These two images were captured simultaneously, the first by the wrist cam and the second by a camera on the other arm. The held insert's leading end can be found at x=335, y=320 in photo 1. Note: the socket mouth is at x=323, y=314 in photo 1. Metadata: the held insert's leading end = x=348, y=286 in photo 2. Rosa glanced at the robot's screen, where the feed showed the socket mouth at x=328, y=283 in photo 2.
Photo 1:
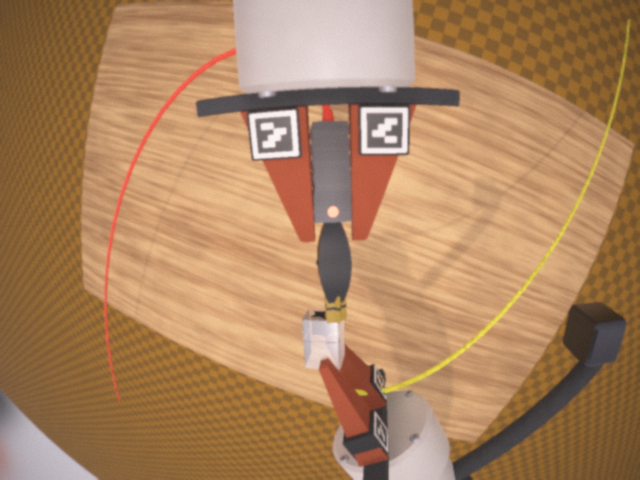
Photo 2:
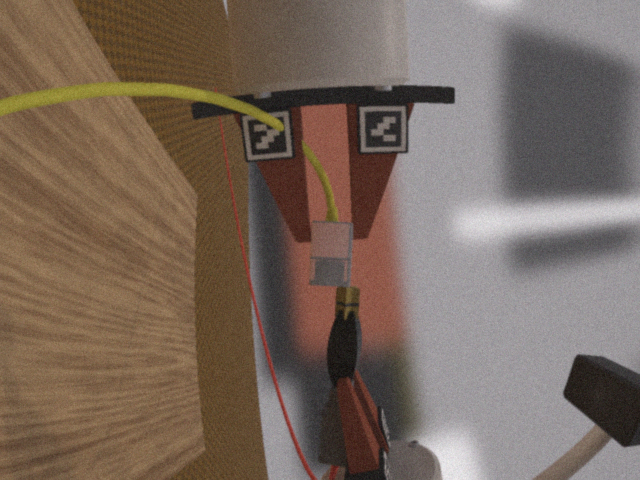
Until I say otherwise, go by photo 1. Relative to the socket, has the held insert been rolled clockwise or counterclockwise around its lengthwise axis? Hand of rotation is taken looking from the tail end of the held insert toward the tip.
Counterclockwise
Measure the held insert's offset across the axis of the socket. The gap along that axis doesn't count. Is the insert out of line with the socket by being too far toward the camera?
Yes
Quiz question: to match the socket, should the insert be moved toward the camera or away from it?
Away from it
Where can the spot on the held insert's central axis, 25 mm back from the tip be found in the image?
x=333, y=262
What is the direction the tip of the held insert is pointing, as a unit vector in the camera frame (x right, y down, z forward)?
[0.04, 0.99, 0.14]
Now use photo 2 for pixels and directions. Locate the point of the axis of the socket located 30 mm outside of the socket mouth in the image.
x=325, y=354
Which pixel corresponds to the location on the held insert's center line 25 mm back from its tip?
x=344, y=349
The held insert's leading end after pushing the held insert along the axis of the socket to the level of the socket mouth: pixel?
x=348, y=286
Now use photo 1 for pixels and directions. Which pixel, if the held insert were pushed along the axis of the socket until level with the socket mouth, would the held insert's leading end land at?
x=335, y=320
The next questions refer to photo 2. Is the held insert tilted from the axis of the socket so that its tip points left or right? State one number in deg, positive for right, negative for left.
0.0
